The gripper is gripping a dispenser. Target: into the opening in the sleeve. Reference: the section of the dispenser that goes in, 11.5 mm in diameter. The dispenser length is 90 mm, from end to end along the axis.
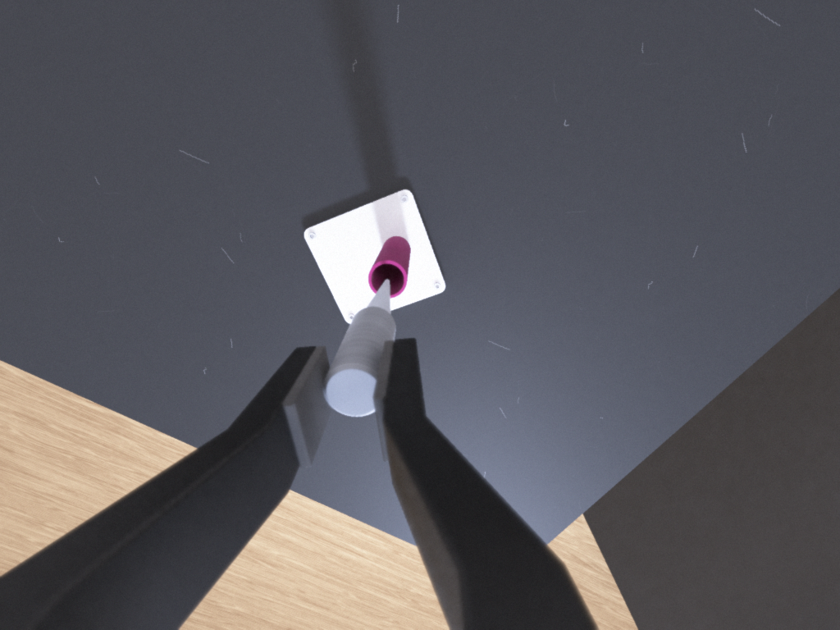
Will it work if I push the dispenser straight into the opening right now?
Yes. It's lined up and straight, so slide it straight in.
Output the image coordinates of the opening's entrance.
(387, 279)
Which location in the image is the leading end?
(387, 281)
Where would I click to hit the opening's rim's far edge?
(383, 294)
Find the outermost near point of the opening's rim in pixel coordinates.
(392, 264)
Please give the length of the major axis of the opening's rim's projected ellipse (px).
33
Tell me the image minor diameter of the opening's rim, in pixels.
31
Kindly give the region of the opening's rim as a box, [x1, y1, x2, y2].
[371, 263, 404, 295]
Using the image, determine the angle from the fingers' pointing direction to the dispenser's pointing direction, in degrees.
0
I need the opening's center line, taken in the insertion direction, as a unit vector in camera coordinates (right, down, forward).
[0.00, -0.37, 0.93]
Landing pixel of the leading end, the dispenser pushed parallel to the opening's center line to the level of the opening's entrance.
(387, 280)
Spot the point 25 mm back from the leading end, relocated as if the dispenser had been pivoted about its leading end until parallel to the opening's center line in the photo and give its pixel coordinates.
(381, 299)
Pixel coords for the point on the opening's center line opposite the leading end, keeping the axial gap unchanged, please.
(387, 281)
